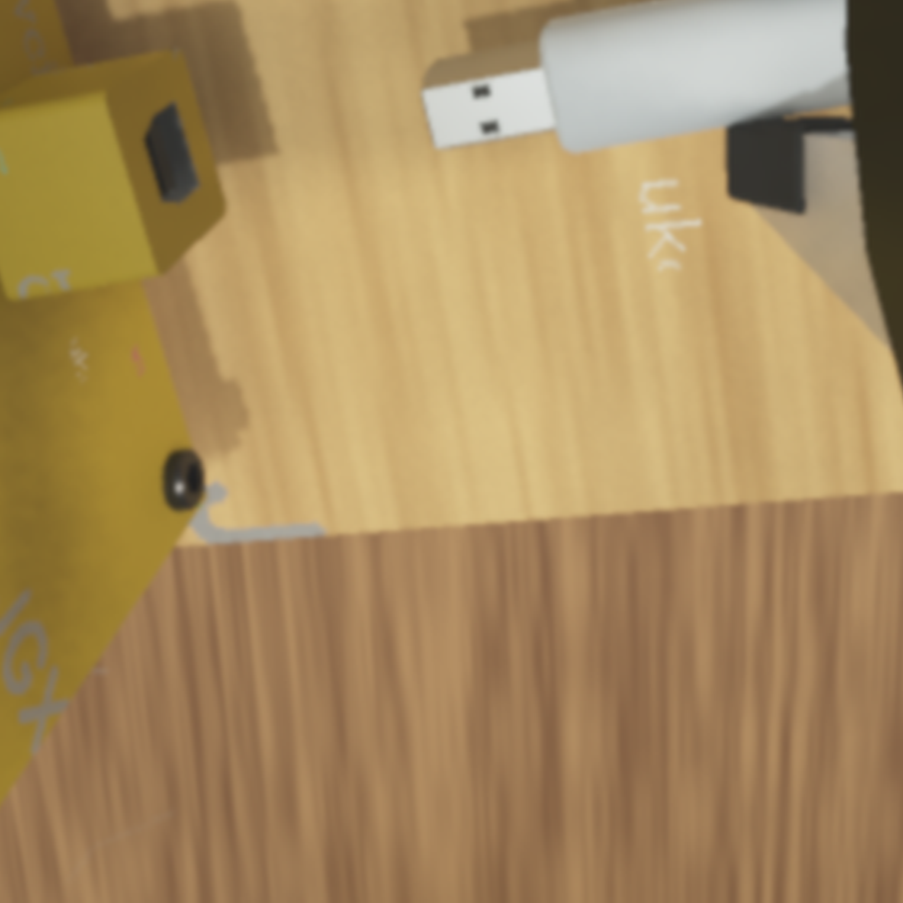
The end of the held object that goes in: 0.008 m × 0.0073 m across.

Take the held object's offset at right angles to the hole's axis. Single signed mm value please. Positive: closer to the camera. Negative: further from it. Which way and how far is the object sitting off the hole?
-7.1
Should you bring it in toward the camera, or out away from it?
In toward the camera
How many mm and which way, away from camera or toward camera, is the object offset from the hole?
7.1 mm away from the camera.
